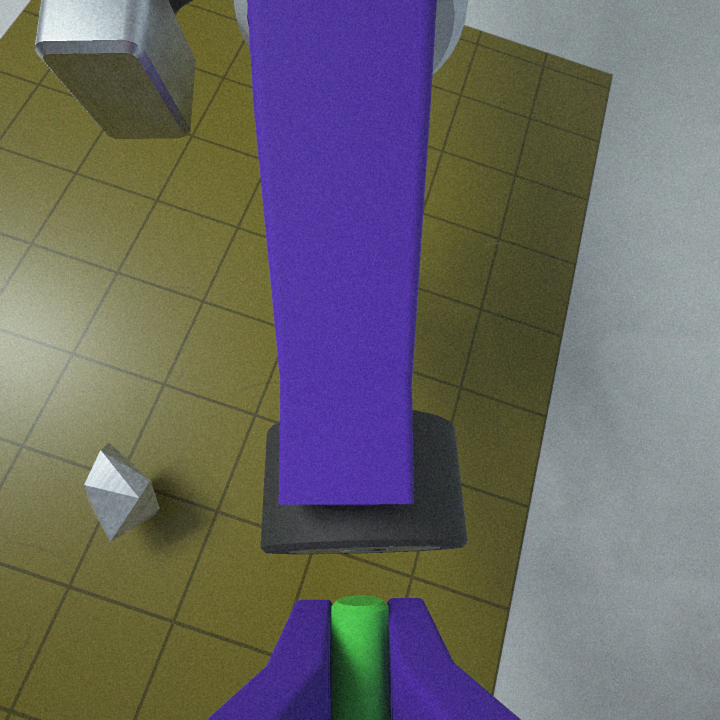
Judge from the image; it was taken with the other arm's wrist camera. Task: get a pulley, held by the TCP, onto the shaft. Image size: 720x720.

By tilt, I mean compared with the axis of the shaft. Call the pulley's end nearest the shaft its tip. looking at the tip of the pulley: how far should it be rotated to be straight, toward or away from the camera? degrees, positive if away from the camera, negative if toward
+9°
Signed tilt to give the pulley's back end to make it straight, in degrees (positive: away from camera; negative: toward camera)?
-9°
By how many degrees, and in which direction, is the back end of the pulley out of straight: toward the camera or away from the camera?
9°, away from the camera
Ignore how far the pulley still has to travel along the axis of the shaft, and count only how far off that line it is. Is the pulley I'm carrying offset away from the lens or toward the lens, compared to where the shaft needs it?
It's offset away from the lens.
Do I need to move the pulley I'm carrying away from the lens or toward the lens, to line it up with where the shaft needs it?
I need to move it toward the lens.
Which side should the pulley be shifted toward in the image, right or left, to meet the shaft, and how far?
Left, 1 mm
